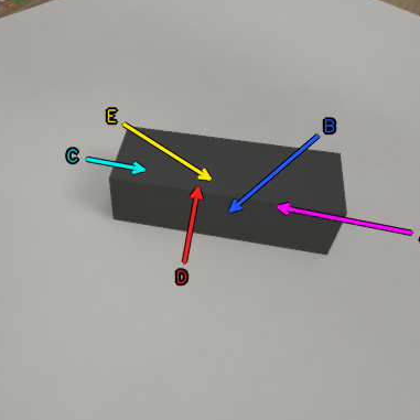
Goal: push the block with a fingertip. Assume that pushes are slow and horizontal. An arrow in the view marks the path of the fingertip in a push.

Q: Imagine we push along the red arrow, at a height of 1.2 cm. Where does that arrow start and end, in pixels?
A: From [184, 261] to [197, 188]

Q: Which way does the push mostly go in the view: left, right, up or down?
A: up

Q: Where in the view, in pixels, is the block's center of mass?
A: [223, 187]

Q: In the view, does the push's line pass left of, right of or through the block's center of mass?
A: Left of it

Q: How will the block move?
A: It slides, and turns clockwise by about 20° (seen from above).
